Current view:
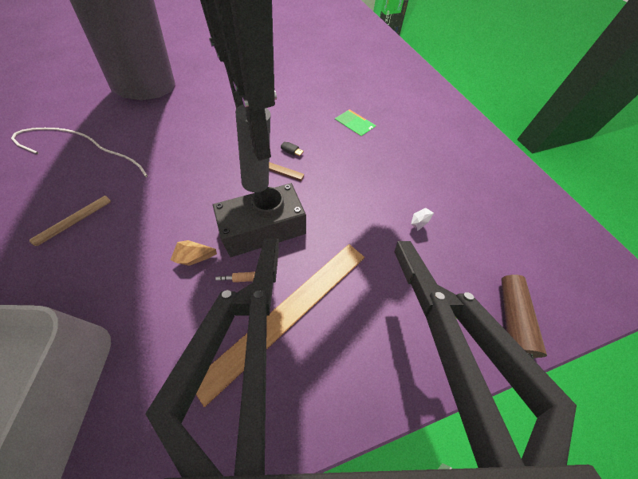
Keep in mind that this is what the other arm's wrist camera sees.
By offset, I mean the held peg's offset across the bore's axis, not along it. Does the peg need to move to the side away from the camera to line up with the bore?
No
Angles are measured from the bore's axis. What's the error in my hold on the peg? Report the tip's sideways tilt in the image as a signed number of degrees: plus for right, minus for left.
-8°
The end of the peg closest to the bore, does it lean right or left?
It leans left.
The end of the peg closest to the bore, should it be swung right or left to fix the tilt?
It should be swung right.
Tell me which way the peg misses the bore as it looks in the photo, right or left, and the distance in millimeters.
Left, 6.8 millimeters
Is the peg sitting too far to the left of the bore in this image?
Yes
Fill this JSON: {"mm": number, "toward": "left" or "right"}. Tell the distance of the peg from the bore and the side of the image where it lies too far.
{"mm": 6.8, "toward": "left"}
